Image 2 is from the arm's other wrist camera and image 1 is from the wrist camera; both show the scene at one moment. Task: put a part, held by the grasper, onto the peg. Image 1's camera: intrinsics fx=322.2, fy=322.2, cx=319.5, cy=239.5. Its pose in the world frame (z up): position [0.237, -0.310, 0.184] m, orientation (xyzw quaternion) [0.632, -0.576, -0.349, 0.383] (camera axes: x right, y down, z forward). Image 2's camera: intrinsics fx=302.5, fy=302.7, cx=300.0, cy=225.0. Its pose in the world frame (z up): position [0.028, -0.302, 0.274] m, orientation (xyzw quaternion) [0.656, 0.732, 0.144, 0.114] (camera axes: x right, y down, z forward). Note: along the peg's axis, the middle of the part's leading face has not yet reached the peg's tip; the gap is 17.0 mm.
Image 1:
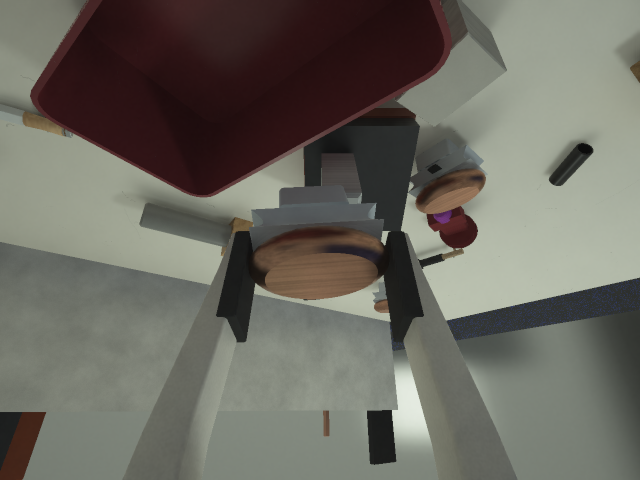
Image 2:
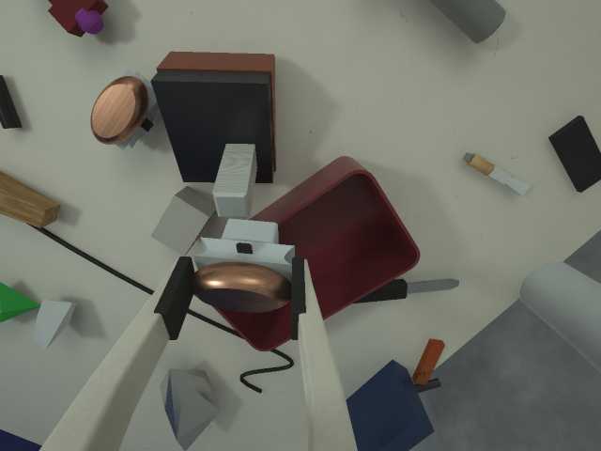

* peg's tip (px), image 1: [341, 211]
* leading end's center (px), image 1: [312, 213]
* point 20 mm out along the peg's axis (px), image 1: [343, 233]
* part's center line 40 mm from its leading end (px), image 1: [320, 269]
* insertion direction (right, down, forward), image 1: [0.00, -0.60, 0.80]
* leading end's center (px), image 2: [254, 237]
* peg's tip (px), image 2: [231, 207]
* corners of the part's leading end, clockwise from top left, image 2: [227, 217], [277, 222], [279, 254], [234, 249]
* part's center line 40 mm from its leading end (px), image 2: [239, 293]
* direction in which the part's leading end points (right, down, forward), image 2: [0.09, -0.72, 0.69]
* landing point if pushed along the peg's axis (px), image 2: [257, 217]
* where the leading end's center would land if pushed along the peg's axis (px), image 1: [312, 196]
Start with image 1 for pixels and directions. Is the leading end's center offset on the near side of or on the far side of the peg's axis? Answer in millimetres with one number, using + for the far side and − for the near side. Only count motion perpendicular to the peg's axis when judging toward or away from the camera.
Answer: -9.9
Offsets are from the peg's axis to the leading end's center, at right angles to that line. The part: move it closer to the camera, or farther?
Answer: Farther
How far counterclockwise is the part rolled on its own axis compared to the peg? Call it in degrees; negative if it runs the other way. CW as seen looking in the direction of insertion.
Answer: 0
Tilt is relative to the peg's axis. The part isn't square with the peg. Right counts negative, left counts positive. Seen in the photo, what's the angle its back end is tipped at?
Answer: -6°
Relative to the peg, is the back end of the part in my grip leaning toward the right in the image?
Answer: Yes
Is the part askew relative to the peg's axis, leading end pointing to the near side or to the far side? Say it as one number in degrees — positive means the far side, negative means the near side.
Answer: -1
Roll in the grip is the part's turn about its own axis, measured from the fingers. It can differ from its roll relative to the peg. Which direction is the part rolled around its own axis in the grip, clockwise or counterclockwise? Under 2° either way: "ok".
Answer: ok
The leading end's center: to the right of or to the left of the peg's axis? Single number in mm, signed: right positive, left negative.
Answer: -15.1
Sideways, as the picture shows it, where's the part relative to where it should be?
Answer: Too far left
